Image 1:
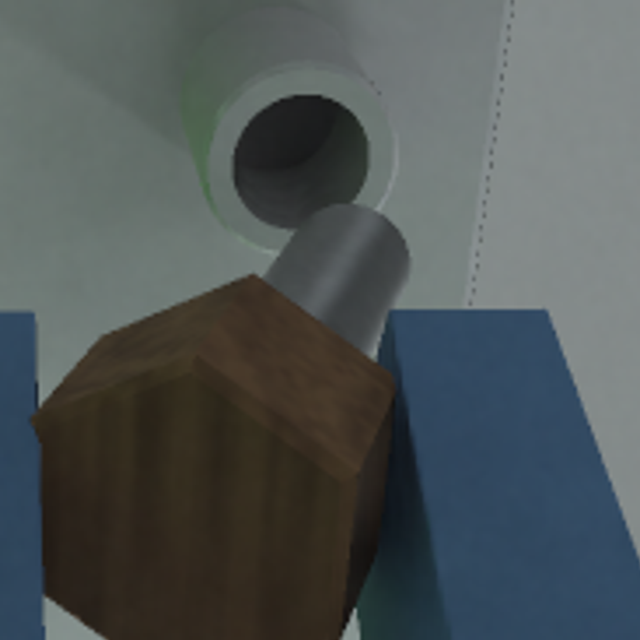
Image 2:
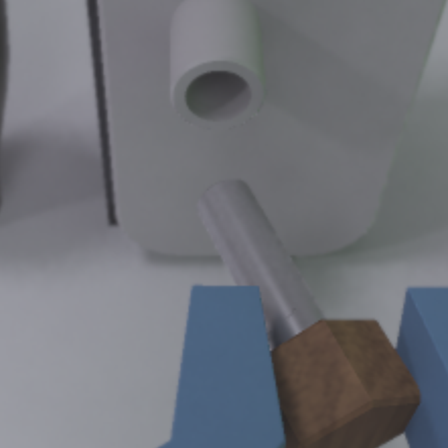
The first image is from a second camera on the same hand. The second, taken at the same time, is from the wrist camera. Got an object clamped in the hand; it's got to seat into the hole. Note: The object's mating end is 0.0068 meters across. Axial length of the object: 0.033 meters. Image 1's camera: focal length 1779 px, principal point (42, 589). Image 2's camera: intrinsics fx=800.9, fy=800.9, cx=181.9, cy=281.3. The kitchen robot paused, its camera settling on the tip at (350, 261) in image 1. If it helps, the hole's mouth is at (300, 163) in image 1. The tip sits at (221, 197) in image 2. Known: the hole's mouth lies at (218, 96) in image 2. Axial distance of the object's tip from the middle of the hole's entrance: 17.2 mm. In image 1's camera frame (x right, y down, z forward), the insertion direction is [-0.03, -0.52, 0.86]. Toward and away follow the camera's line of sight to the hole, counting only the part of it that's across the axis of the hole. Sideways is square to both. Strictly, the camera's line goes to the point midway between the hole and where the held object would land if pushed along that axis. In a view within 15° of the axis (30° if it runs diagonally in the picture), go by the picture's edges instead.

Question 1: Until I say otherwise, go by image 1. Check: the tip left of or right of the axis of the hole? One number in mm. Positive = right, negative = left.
0.1

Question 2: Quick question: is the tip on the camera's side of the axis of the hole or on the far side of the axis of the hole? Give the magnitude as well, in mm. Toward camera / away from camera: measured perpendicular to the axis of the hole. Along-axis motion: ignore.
0.0 mm

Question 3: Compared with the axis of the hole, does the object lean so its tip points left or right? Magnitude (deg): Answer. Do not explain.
Right, 18.6 deg

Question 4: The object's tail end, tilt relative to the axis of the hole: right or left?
Left

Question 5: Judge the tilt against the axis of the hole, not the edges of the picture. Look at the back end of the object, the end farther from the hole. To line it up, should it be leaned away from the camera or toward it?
Away

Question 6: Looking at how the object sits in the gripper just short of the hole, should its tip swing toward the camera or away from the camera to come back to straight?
Its tip should swing 11.4° toward the camera.
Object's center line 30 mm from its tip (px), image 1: (201, 503)
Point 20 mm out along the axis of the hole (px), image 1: (358, 281)
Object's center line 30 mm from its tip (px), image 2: (342, 413)
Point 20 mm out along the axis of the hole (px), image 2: (223, 214)
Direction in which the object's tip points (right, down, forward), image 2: [-0.37, -0.77, 0.52]
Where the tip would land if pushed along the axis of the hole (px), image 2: (217, 97)
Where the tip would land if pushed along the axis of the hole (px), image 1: (301, 162)
